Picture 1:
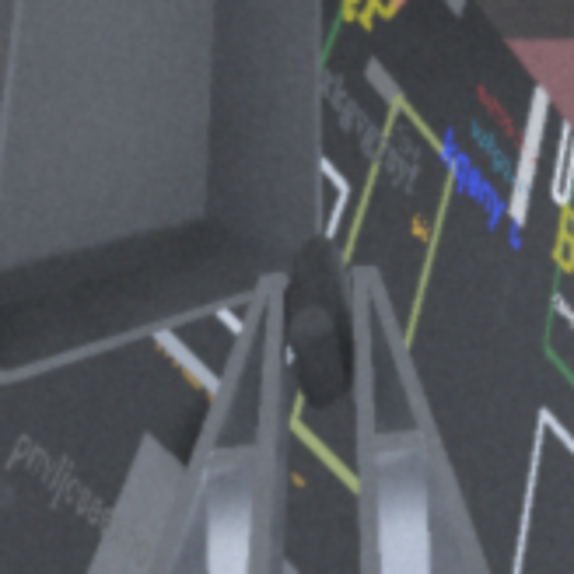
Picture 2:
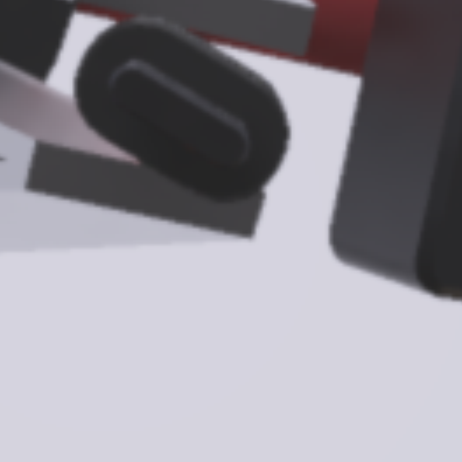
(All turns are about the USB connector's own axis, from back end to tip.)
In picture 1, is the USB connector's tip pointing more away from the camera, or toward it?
away

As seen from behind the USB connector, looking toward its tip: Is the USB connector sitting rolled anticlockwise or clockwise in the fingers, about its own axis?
anticlockwise
